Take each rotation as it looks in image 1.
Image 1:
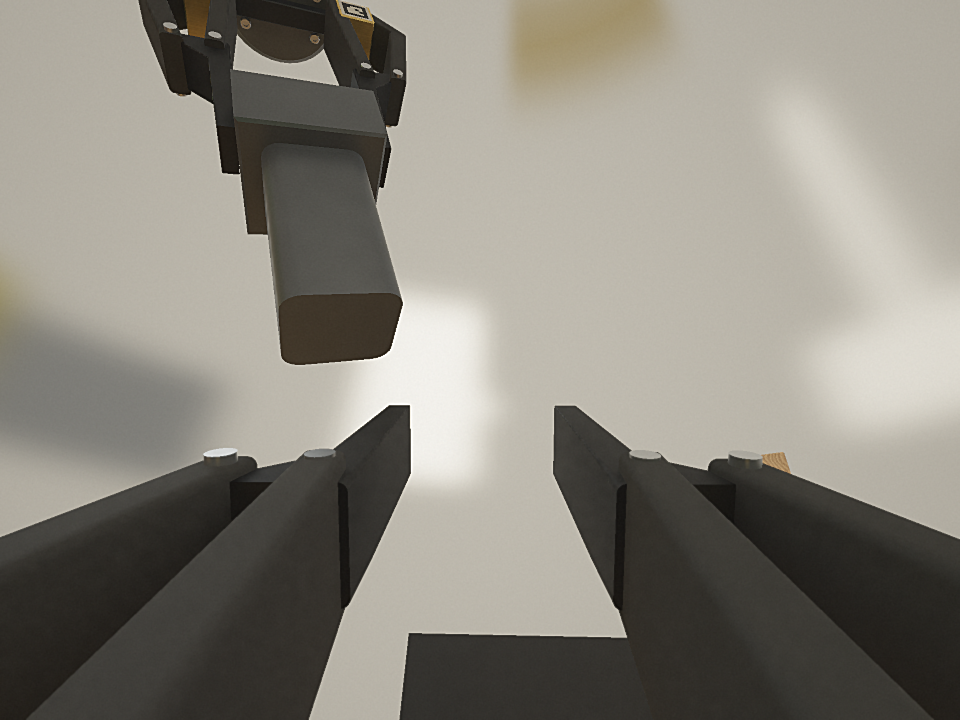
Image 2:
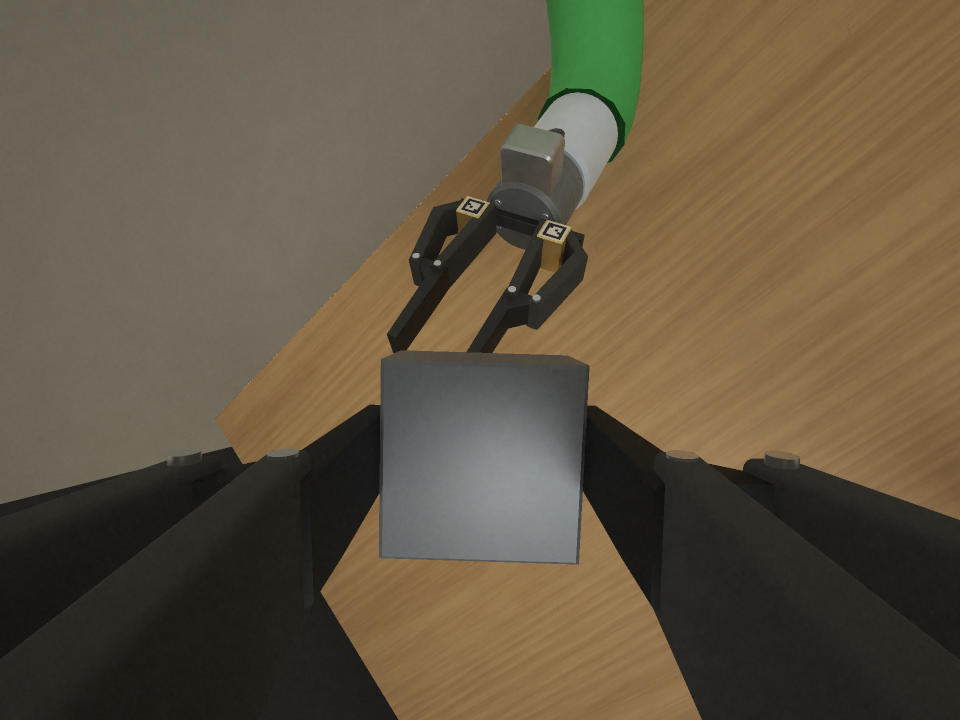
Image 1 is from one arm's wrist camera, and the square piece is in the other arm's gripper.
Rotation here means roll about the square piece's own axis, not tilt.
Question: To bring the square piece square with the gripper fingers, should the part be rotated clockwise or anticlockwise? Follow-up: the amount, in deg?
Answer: 2° clockwise

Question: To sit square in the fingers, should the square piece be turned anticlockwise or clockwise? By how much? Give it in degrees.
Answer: 2° clockwise
